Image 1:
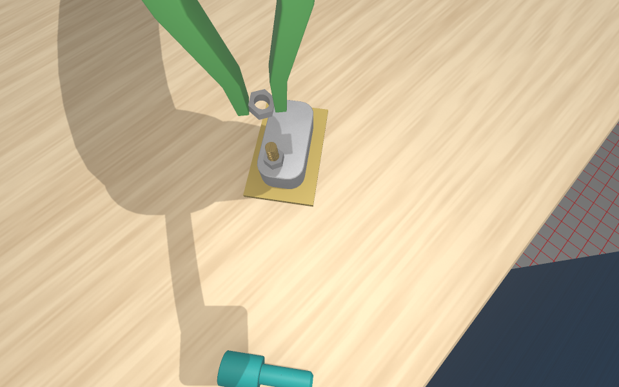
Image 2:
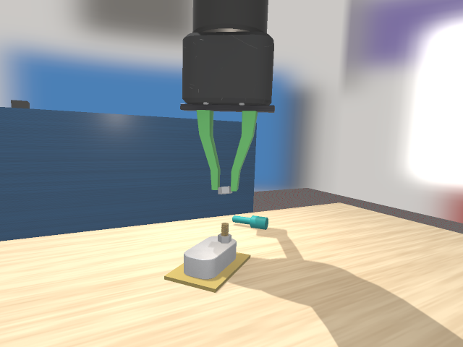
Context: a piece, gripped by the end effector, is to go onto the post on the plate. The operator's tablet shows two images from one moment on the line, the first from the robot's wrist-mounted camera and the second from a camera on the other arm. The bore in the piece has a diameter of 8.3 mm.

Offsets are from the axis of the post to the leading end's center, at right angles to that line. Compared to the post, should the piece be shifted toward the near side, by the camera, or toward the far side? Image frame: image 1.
Toward the near side, 4.7 mm.

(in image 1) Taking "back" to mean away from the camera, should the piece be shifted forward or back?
forward

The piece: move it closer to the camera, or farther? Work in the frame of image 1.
Closer

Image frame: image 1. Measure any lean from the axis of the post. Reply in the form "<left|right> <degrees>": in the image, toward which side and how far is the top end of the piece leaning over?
right 7

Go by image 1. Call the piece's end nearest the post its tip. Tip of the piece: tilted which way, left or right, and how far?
7° to the left

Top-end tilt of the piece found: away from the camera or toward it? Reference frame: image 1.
The top end is tilted 14° toward the camera.

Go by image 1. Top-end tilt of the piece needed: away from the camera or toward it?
The top end needs tilting 14° away from the camera.
